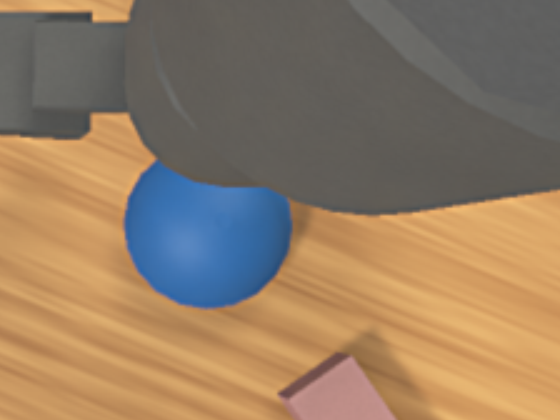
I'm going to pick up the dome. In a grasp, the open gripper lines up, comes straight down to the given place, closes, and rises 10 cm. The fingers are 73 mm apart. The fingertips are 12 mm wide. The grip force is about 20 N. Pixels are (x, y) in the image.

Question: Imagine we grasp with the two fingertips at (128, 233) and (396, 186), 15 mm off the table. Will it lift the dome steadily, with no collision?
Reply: No
